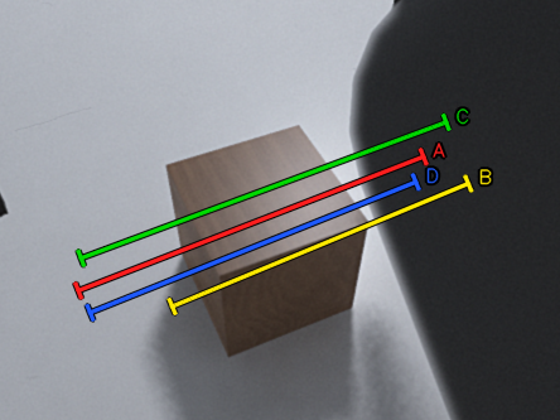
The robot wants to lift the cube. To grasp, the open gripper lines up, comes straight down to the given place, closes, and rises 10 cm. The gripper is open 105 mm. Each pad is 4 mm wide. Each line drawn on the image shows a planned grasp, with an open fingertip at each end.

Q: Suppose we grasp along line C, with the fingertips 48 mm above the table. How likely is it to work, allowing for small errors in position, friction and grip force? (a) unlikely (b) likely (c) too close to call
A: a
